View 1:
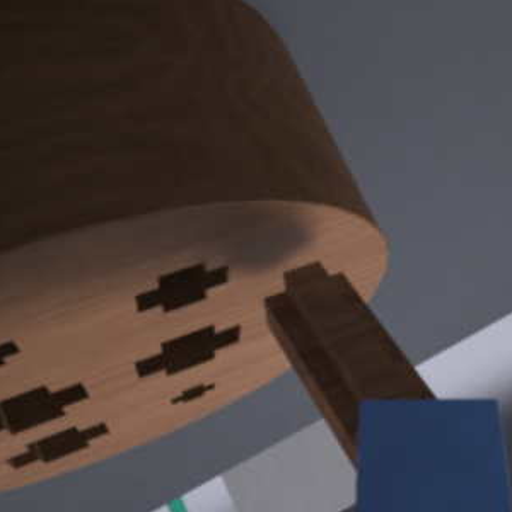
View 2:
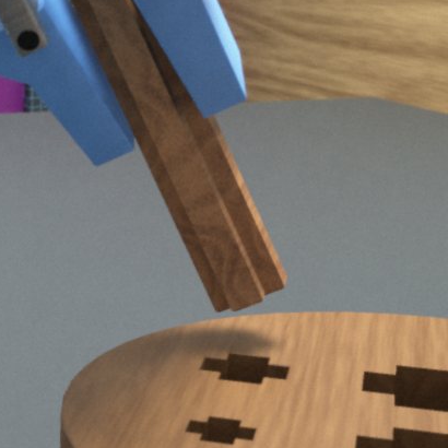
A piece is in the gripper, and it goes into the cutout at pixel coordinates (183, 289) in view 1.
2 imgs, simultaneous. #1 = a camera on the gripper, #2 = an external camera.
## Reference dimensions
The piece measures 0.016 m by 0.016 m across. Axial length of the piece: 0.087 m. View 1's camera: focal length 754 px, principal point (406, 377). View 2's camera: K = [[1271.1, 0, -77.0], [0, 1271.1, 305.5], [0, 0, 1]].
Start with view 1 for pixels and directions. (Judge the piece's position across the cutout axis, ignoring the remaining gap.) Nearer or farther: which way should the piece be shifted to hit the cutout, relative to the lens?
Nearer
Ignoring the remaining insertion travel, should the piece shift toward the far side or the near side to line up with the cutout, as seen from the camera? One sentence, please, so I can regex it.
It should shift toward the near side.
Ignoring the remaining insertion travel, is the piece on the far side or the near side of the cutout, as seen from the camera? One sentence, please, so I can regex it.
It is on the far side.
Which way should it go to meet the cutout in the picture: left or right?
Left
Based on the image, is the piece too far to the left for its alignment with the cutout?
No
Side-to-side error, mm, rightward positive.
20 mm
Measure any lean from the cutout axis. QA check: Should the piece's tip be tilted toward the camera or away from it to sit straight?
The tip should be tilted 27° toward the camera.
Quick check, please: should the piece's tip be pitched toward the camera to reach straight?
Yes
